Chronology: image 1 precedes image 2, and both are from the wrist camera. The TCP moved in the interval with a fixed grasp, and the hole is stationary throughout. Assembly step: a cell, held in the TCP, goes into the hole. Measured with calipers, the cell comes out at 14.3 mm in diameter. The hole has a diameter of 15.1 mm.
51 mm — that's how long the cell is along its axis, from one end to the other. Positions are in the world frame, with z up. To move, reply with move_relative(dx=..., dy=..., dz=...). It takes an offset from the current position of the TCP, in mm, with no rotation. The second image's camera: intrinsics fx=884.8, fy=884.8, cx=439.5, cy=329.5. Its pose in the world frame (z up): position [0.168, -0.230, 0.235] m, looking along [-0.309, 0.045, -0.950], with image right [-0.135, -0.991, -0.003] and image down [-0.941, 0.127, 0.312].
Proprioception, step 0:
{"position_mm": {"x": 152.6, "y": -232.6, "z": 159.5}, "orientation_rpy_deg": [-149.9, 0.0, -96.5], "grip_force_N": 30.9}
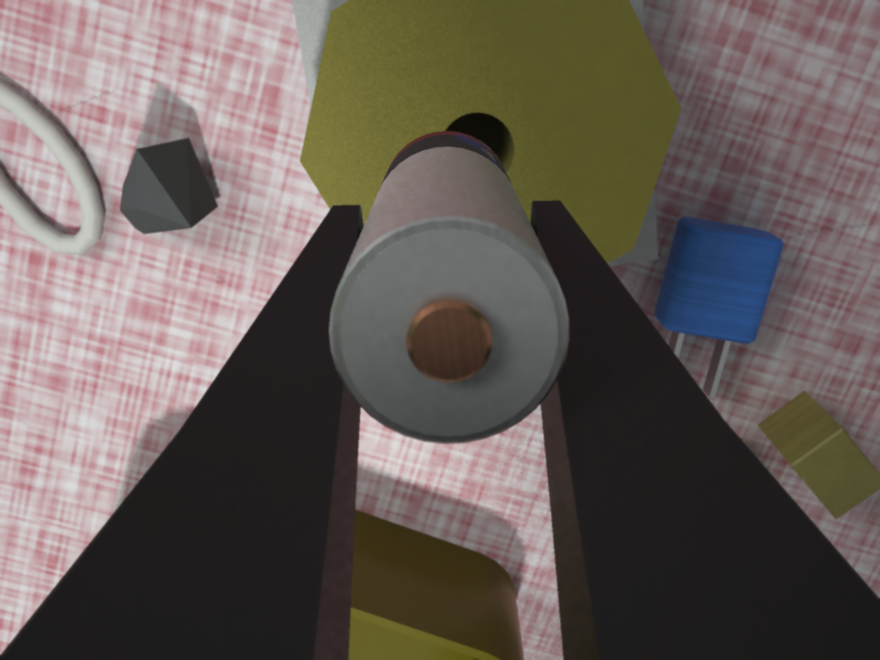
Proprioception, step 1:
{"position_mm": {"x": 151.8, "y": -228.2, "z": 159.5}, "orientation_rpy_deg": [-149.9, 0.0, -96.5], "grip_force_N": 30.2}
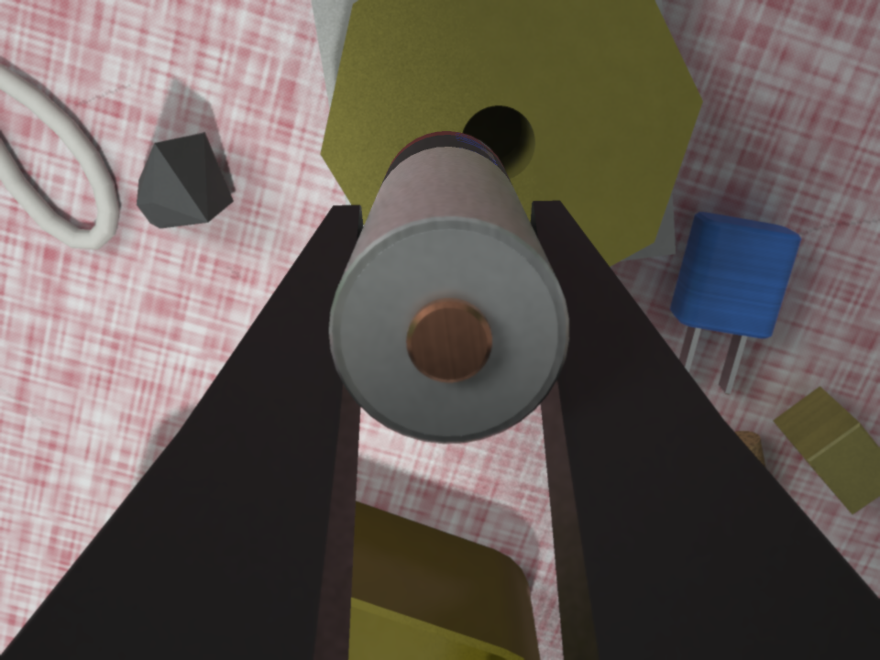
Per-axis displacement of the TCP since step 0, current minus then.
{"x": -0.8, "y": 4.4, "z": 0.0}

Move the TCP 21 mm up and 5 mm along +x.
move_relative(dx=5.0, dy=0.0, dz=21.0)
